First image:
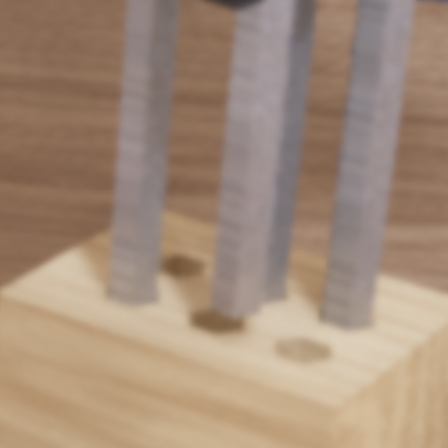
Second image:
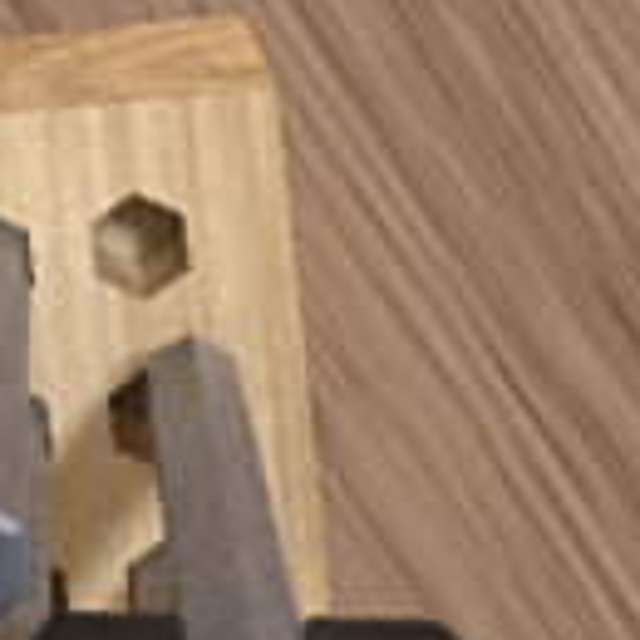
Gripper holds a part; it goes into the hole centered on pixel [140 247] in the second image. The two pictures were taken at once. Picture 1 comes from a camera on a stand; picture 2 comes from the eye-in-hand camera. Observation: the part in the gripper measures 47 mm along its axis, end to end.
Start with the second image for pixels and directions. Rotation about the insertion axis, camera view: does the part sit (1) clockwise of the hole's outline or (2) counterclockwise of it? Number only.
1
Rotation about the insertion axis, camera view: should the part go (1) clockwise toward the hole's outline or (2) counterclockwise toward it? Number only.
2
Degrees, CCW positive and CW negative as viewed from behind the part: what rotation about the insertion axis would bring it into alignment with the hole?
7°
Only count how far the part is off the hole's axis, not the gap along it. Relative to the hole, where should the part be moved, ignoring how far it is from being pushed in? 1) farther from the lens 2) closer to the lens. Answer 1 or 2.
2
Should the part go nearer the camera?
Yes
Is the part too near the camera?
No
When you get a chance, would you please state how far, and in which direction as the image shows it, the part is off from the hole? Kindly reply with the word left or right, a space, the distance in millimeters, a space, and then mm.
right 2 mm
